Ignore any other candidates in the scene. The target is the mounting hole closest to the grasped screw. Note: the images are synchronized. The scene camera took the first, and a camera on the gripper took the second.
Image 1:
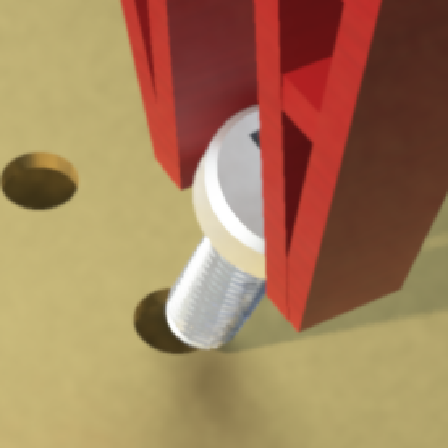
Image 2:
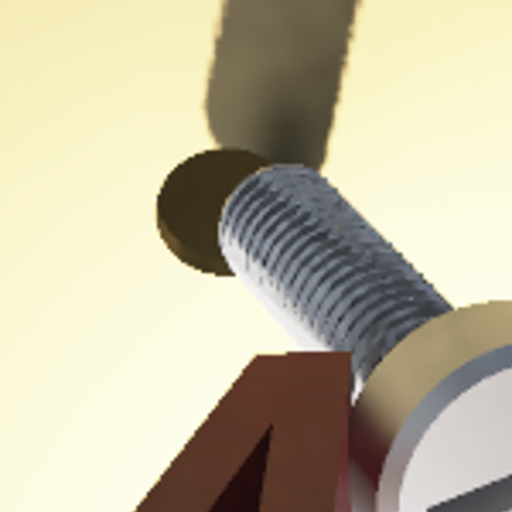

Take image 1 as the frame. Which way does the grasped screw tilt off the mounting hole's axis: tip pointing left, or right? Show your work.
Tip at (202, 313)
20 mm back along its center line: (252, 238)
If it were straight, that would be at (212, 179)
The difference has a component of 42.8 px right
At about 10.73 px/mm, that's 42.8 / 10.73 = 4.0 mm
Its back end leans asin(4.0 / 20) = 12° that way, so its tip points left
Answer: left
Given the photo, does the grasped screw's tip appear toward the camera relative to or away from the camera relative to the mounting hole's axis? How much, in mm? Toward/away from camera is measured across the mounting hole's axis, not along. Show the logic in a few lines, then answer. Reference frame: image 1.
Image 1: tip at (202, 313), mounting hole at (175, 320)
Image 2: tip at (276, 221), mounting hole at (225, 212)
Let g be the gap along the axis, d the offset away from image 1's camera, and s the offset to the right in image 1
s ≈ 2.7 mm
In image 1 it looks 0.9 mm out along the axis: 0.63 g + 0.78 d - 0.01 s = 0.9
In image 2 it looks 0.5 mm out along the axis: 0.43 g - 0.44 d - 0.79 s = 0.5
Solving: g = 4.0 mm, d = -2.1 mm
Answer: toward, 2.1 mm
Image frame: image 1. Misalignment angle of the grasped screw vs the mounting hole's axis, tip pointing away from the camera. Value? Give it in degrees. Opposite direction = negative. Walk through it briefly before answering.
Tip at (202, 313)
20 mm back along its center line: (252, 238)
If it were straight, that would be at (212, 179)
The difference has a component of 46.5 px toward the camera
At about 7.94 px/mm, that's 46.5 / 7.94 = 5.9 mm
Its back end leans asin(5.9 / 20) = 17° that way, so its tip points away from the camera
Answer: 17
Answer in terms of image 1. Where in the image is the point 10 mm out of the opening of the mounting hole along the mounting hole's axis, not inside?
(179, 257)
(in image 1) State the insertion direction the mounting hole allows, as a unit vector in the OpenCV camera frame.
[0.02, 0.72, 0.70]
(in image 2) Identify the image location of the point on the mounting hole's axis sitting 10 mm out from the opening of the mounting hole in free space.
(223, 286)
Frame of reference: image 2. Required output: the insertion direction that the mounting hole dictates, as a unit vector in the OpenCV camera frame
[-0.02, -0.31, 0.95]
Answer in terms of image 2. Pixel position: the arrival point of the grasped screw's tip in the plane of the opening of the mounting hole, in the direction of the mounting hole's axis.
(276, 193)
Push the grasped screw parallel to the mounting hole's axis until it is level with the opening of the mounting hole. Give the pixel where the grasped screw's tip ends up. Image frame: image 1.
(201, 337)
